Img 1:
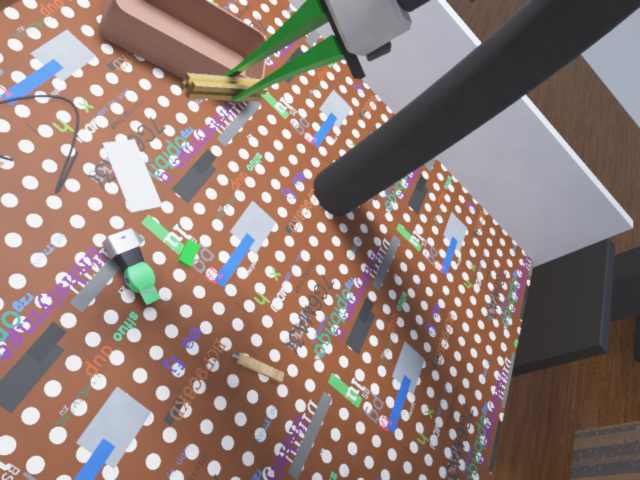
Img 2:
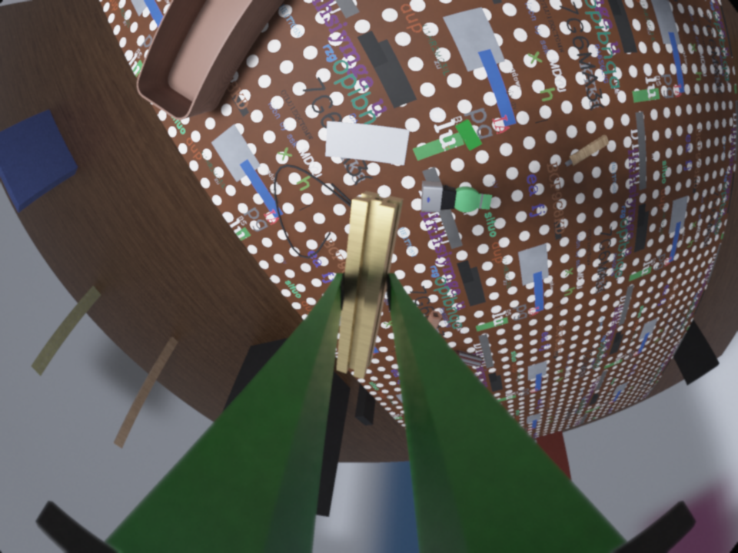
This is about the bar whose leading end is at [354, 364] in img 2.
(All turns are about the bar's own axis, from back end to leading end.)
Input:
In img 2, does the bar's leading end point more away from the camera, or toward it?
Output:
Away
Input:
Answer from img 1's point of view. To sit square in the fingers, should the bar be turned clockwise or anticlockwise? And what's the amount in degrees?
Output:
Clockwise, 19°
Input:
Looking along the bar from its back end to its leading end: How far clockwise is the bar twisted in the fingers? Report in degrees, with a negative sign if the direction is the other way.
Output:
+19
